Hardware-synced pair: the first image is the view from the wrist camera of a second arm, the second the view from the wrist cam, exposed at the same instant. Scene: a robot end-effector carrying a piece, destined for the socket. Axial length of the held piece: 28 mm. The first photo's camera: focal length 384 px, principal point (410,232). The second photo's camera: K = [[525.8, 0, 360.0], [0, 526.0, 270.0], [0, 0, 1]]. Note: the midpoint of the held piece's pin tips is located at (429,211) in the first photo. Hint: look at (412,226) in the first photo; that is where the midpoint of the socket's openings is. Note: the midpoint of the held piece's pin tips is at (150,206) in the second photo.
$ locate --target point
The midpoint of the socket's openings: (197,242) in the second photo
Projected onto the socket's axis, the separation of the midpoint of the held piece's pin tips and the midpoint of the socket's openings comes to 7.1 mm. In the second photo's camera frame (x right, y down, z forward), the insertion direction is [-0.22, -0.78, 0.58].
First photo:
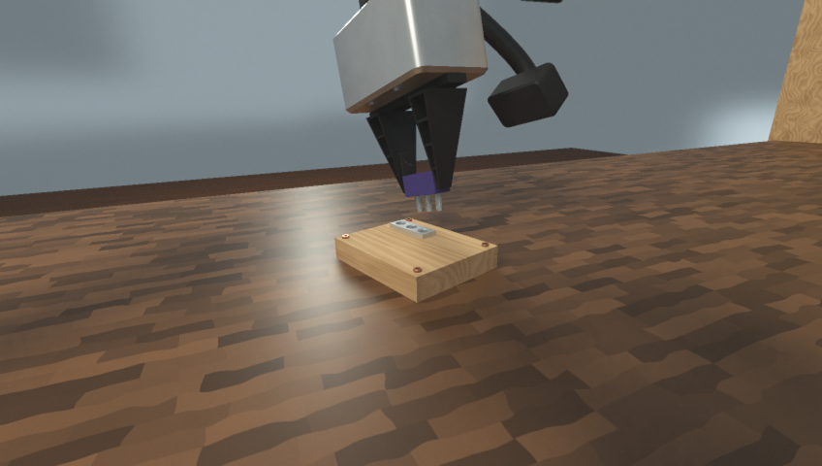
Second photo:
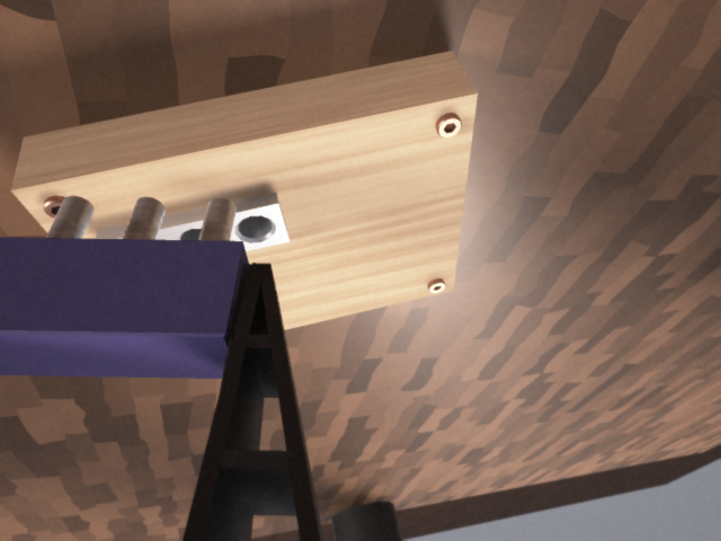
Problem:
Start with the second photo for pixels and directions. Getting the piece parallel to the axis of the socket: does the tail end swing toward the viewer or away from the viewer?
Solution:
Toward

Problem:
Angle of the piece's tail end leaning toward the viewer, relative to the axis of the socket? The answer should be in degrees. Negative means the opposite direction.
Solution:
-3.6

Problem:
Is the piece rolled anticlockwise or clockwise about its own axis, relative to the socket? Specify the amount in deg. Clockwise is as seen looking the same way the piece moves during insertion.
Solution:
4.8° clockwise

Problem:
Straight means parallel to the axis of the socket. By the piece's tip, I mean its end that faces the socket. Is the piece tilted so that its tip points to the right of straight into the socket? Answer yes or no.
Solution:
yes

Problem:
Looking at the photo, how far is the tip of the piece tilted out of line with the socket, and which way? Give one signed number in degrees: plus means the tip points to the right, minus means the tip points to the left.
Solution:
13.1°

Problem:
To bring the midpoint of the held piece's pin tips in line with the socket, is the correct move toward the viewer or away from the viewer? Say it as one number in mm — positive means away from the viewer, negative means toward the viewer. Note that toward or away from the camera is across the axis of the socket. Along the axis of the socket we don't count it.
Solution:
17

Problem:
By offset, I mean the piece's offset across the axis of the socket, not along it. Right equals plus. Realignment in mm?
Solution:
8 mm

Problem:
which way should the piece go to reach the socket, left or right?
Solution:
right

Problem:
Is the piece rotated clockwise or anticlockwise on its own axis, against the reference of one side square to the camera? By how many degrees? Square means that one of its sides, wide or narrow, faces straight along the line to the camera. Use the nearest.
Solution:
28.8° anticlockwise
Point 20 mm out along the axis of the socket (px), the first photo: (411,198)
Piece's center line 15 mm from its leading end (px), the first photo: (426,190)
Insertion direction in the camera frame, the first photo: [0.03, 0.95, 0.32]
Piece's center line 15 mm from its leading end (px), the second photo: (125,279)
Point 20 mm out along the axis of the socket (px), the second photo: (202,324)
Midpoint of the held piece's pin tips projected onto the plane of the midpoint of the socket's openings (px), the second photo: (151,178)
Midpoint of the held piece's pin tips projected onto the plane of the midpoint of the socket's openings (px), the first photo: (429,220)

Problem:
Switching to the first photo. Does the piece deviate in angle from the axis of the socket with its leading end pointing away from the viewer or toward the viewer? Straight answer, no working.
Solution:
Toward

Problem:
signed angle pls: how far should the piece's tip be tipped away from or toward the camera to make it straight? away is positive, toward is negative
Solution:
+10.9°
